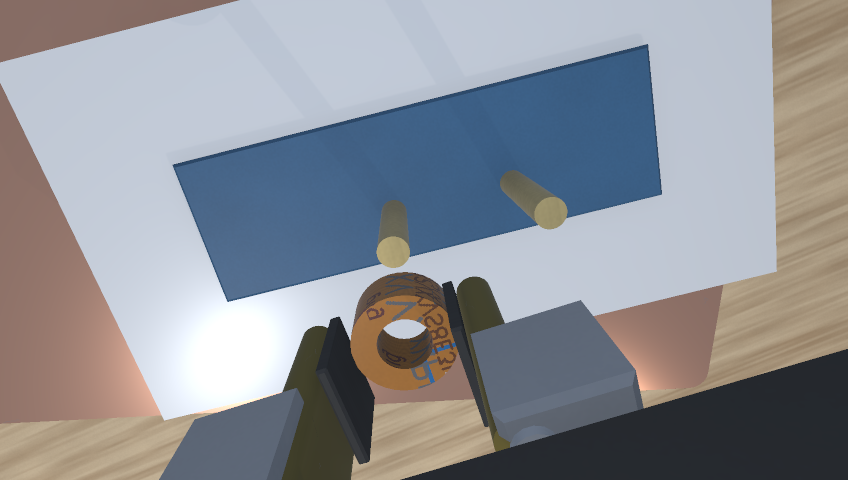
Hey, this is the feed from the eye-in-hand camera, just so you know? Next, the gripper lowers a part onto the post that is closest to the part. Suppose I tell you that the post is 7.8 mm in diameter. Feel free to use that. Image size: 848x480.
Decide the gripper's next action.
Shift the part 2.4 mm left and 11.4 mm towards the camera. Then guide it straight on.
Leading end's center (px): (404, 316)
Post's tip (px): (393, 252)
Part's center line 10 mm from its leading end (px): (404, 340)
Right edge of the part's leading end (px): (453, 315)
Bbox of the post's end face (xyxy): [376, 236, 409, 267]
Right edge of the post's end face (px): (409, 252)
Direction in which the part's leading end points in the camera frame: [-0.04, -0.33, 0.94]
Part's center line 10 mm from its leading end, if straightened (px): (405, 338)
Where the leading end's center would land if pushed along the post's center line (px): (403, 297)
